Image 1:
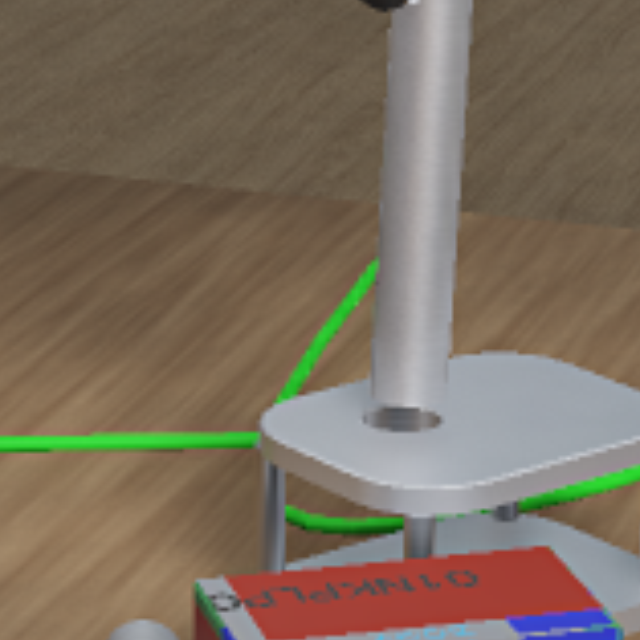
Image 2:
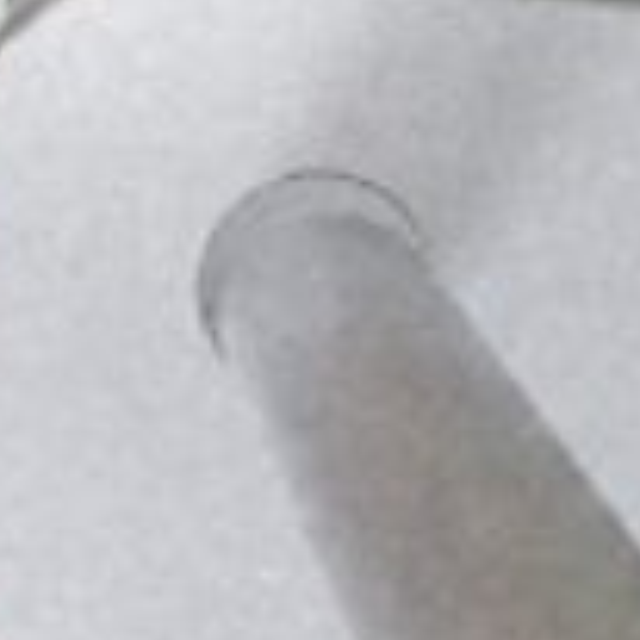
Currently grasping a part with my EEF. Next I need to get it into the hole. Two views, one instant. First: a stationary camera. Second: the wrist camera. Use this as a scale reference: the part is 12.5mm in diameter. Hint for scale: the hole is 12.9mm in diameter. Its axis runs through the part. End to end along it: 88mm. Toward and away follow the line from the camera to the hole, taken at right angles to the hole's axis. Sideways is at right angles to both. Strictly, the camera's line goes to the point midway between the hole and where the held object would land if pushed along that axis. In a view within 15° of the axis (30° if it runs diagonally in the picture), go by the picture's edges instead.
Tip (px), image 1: (407, 395)
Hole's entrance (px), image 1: (401, 417)
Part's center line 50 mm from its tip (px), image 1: (426, 90)
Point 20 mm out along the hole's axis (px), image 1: (404, 299)
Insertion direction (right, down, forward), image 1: [-0.02, 0.93, 0.36]
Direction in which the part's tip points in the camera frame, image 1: [-0.06, 0.94, 0.32]
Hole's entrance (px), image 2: (316, 287)
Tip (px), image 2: (330, 321)
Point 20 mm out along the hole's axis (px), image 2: (360, 397)
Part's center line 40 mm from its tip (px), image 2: (492, 595)
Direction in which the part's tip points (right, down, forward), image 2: [-0.13, -0.20, 0.97]
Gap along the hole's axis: 3.9 mm
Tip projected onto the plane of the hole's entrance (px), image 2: (322, 301)
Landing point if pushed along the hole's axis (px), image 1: (407, 418)

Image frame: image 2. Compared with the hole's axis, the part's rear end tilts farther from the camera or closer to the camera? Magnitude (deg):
Farther, 1°

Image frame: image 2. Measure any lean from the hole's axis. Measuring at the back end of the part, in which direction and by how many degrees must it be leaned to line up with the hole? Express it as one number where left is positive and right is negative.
+3°

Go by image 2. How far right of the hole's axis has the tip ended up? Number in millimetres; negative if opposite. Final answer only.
0.0

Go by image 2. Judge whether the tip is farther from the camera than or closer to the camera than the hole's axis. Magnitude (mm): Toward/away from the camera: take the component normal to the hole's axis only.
Farther, 0.9 mm
